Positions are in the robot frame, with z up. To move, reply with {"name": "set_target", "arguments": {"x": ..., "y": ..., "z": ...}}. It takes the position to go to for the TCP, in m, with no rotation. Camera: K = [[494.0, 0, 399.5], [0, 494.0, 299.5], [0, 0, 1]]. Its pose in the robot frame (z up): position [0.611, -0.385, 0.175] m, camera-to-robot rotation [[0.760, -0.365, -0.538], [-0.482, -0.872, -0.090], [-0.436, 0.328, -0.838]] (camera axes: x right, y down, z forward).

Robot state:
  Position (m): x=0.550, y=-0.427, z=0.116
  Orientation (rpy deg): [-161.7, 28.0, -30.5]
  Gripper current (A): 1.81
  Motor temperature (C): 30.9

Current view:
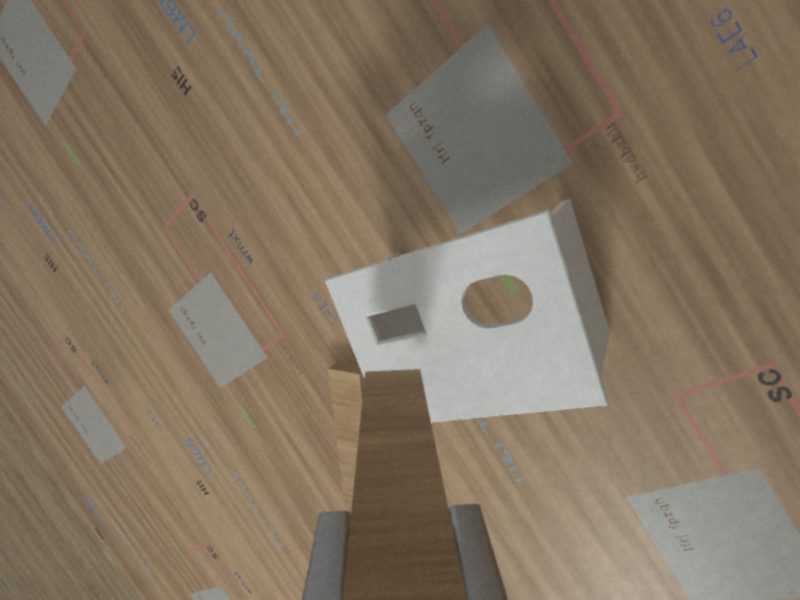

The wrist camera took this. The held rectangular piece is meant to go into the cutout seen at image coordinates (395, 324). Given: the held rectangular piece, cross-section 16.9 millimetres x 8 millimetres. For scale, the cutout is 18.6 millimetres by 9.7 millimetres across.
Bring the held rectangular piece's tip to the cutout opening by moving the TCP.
{"name": "set_target", "arguments": {"x": 0.553, "y": -0.413, "z": 0.104}}
